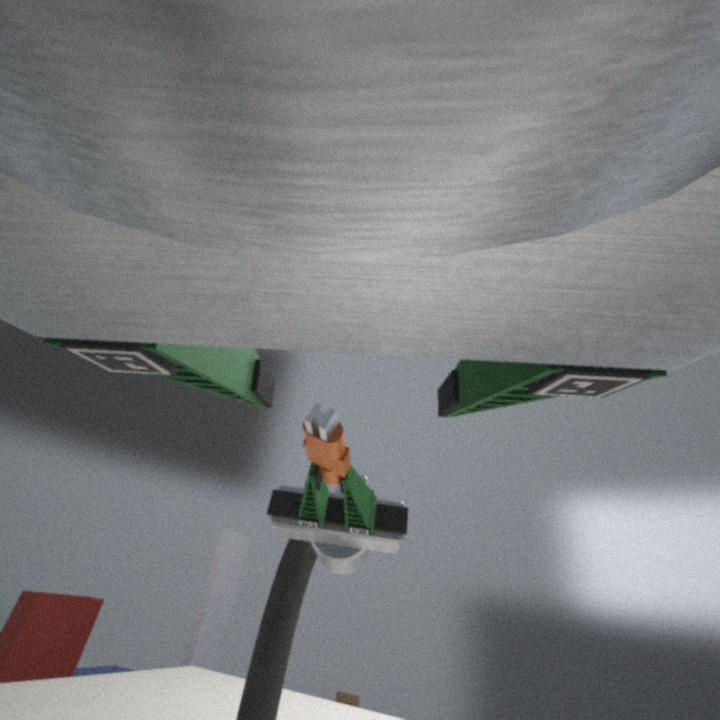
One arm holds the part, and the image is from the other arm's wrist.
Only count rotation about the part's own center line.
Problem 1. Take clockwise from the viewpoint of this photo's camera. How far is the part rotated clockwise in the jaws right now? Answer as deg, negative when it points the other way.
+19

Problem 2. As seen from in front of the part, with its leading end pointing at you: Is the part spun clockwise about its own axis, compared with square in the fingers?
Yes

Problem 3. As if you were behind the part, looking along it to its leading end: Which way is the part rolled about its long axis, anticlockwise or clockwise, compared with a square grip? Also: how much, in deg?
Anticlockwise, 19°

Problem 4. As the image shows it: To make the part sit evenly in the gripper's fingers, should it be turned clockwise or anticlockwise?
Anticlockwise
